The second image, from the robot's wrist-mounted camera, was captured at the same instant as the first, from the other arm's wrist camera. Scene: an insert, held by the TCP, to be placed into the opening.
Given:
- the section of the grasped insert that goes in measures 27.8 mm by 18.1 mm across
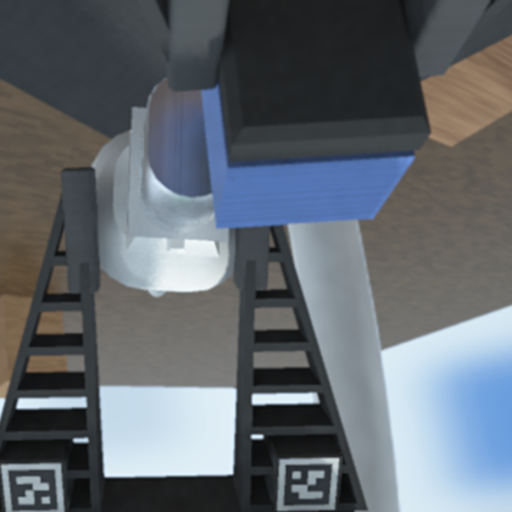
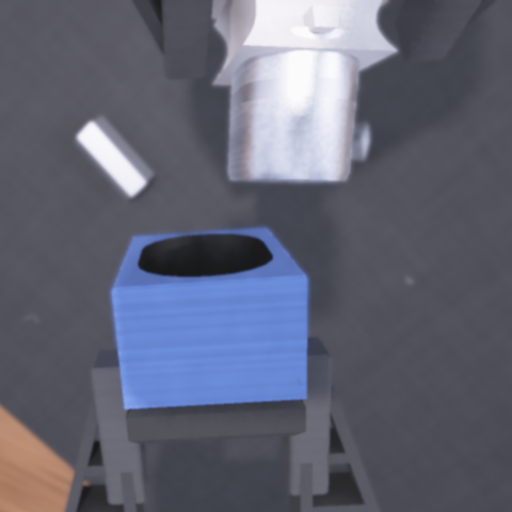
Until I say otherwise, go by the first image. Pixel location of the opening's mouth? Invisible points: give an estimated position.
(281, 131)

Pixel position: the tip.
(191, 133)

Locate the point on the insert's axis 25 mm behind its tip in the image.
(175, 187)

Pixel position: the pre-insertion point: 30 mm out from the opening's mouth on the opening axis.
(256, 213)

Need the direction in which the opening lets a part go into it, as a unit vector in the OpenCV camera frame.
[0.00, -0.26, -0.97]

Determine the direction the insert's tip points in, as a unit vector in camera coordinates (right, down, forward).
[0.10, -0.15, -0.98]

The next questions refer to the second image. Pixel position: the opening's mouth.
(203, 252)

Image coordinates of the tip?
(283, 180)

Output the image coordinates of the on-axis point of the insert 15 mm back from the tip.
(289, 88)

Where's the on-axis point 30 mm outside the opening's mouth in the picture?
(193, 56)

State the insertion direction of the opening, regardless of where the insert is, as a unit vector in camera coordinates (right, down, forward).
[0.07, 0.94, 0.34]

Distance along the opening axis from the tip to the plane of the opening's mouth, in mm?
9.9 mm

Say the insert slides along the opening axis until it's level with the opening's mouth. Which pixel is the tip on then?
(284, 237)

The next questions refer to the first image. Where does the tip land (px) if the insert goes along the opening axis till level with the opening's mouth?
(194, 100)

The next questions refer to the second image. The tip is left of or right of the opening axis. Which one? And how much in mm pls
14.0 mm right

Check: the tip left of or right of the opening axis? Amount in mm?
14.0 mm right

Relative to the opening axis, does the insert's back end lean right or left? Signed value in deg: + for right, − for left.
4

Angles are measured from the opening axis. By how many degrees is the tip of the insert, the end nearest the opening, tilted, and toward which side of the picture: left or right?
4° to the left

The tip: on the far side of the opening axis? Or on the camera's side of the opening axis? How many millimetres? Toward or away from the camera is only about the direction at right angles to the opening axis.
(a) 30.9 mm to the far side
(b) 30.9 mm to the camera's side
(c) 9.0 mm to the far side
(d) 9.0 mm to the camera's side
c

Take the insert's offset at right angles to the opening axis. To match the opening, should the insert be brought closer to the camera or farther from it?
Closer

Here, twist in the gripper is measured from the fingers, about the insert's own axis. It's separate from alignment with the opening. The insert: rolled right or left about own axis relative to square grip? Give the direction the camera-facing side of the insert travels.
Right

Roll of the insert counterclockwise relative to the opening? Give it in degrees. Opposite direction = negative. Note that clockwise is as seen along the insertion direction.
5

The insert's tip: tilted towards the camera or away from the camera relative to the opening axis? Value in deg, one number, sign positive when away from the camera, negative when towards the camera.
-7
